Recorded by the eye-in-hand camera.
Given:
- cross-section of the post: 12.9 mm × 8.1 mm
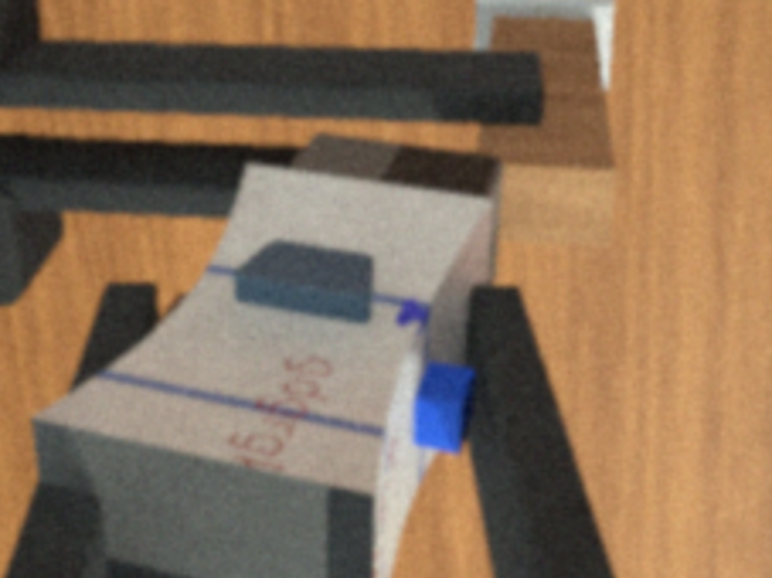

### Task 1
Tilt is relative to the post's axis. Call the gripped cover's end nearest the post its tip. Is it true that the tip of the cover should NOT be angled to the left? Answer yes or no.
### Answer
no
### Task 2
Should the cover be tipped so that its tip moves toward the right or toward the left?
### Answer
Its tip should move toward the left.
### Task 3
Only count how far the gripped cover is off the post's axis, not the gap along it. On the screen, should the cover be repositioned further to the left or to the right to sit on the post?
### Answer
It should be repositioned further to the right.
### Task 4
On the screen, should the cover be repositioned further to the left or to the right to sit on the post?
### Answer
It should be repositioned further to the right.
